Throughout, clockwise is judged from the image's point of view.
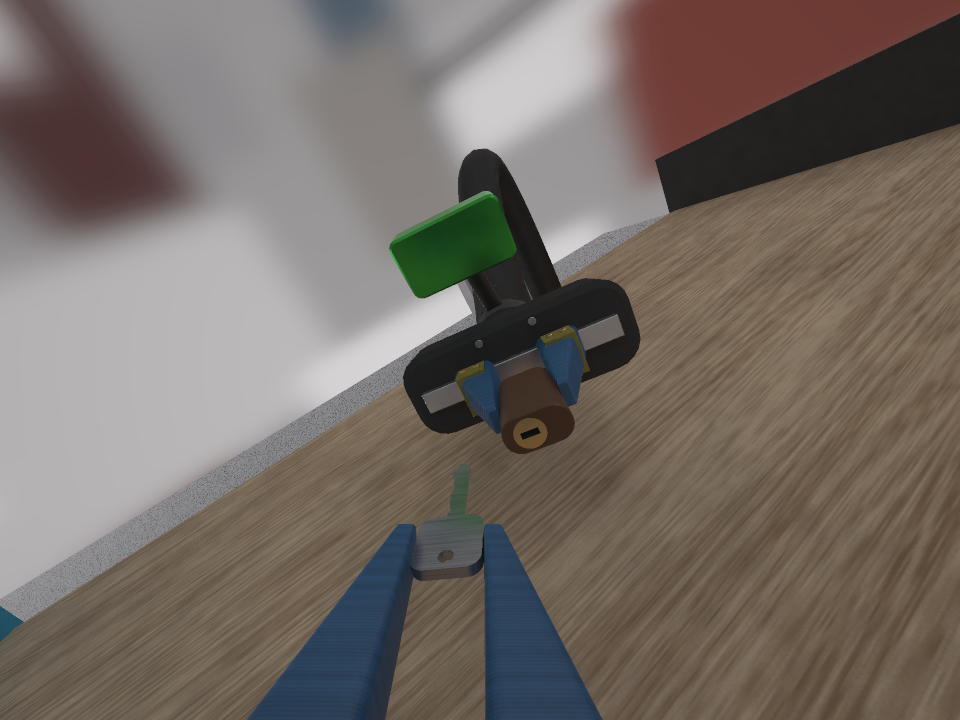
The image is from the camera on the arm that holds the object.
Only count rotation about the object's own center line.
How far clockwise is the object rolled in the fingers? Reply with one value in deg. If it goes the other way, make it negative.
-9
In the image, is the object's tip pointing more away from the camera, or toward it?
Away
